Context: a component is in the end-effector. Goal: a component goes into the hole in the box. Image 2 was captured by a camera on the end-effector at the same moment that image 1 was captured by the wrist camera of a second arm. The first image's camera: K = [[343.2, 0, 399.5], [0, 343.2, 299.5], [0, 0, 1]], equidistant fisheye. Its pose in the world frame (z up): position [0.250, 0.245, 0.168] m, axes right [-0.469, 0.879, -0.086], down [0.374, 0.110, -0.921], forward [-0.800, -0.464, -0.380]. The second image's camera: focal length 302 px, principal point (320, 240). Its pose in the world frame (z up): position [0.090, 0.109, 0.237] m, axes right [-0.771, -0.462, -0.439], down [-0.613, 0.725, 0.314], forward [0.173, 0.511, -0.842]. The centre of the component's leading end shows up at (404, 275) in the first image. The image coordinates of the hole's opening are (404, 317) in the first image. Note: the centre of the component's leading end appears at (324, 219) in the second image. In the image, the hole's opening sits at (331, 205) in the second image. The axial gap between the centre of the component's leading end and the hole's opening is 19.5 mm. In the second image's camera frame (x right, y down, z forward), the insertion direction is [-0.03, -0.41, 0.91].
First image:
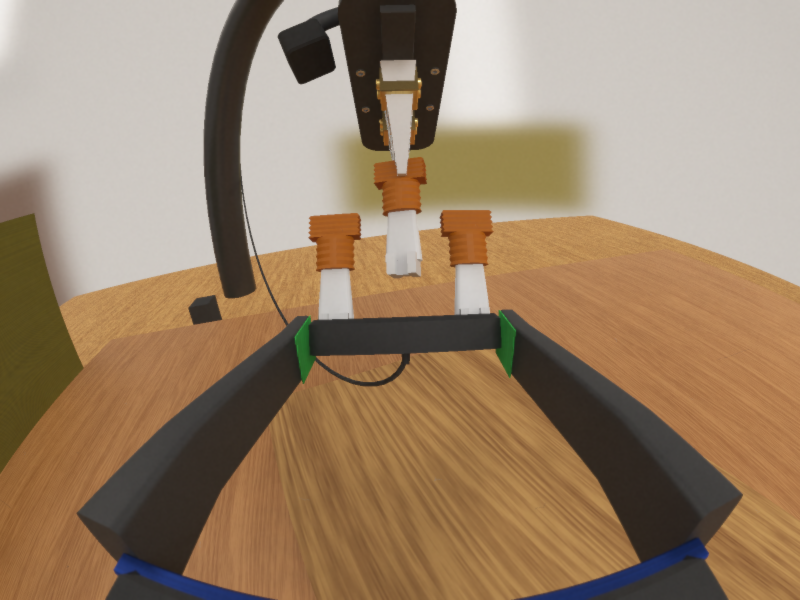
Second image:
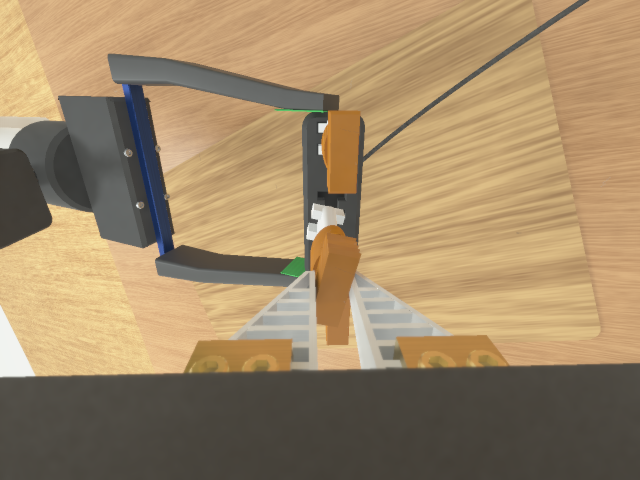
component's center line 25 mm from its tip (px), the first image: (402, 224)
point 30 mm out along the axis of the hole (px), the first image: (402, 255)
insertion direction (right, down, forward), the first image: [0.04, 0.99, -0.09]
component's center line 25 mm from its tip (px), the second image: (327, 242)
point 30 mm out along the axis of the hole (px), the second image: (336, 226)
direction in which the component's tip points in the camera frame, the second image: [-0.03, -0.41, 0.91]
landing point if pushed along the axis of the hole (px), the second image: (322, 206)
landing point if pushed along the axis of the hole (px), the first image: (406, 317)

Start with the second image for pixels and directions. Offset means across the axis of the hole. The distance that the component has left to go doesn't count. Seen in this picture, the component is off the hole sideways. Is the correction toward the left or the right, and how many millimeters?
Toward the right, 4.5 mm

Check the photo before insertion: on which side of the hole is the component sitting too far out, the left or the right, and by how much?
The left, 4.5 mm

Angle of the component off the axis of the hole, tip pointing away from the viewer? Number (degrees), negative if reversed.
0

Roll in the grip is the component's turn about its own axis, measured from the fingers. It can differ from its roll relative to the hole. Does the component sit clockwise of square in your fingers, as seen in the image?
Yes

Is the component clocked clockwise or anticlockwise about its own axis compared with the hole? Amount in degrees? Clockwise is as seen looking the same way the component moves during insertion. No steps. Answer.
13 deg clockwise
